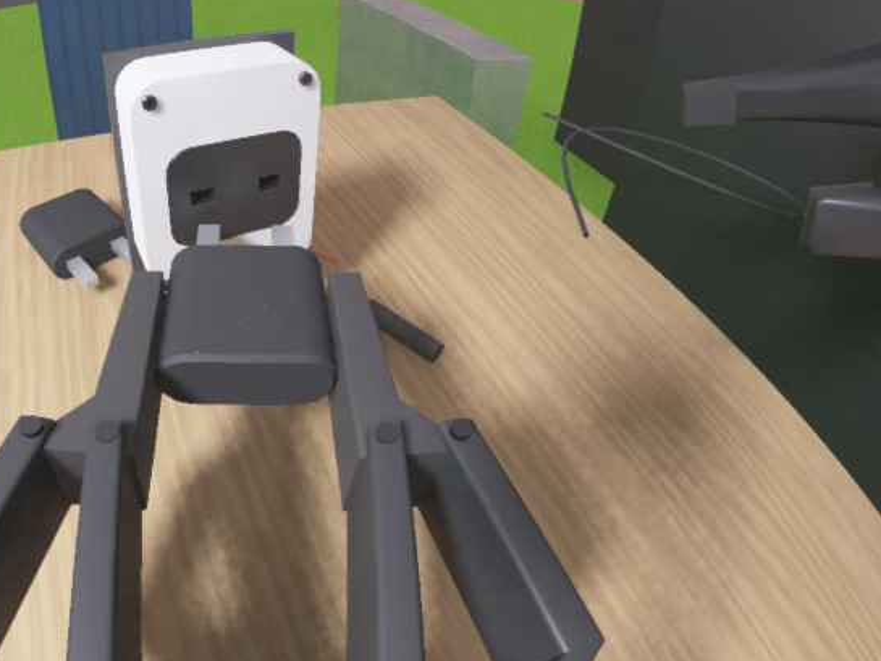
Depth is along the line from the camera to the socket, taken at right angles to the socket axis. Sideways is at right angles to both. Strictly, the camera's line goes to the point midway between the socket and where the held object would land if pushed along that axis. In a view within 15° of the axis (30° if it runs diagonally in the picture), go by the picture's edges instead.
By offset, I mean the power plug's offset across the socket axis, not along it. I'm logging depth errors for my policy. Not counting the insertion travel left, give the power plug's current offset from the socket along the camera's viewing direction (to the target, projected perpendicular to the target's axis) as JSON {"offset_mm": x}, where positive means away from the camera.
{"offset_mm": 8}
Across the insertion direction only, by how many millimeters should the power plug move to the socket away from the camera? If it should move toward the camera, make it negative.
-8 mm
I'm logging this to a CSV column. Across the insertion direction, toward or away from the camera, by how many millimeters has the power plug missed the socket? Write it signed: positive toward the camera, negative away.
-8
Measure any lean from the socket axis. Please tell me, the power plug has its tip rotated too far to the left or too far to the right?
Too far to the right.
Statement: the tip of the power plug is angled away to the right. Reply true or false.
true
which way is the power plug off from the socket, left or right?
left
